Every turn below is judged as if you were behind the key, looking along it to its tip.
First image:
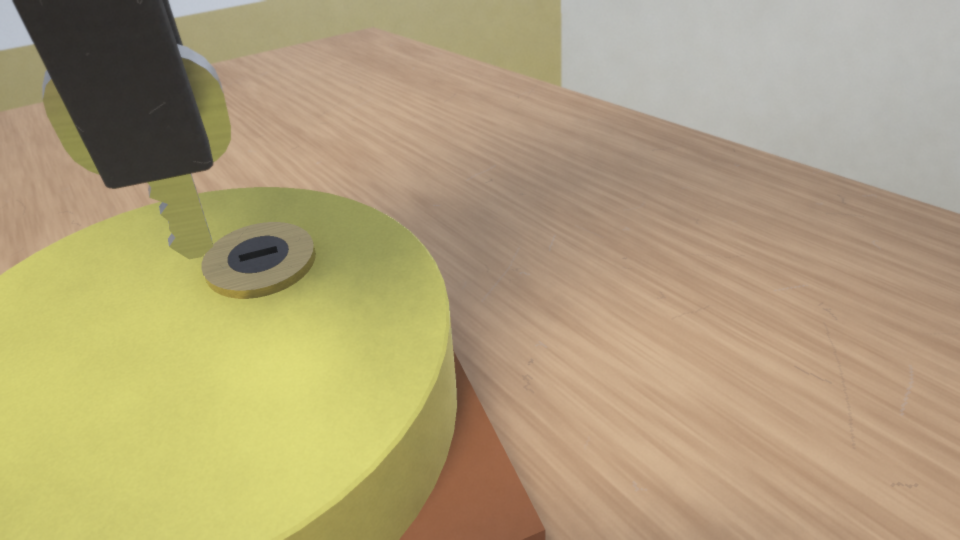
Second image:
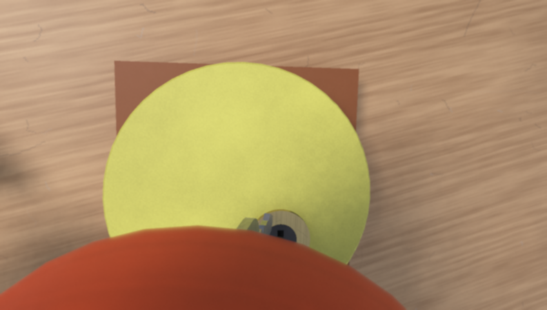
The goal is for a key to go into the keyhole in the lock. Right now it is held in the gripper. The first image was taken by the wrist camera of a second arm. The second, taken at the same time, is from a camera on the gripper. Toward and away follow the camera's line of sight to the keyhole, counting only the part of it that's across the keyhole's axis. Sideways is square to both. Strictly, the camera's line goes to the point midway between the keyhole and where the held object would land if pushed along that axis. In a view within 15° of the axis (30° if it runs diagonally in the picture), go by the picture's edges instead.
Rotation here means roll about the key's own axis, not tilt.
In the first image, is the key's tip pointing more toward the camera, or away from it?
away
